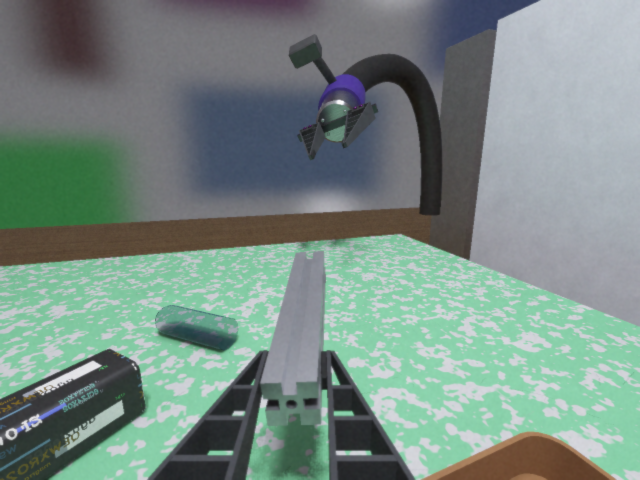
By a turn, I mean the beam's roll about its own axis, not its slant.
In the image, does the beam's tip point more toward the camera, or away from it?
away
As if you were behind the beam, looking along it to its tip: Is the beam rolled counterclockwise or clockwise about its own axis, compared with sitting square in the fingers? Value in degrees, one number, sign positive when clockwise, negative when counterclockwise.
-4.2
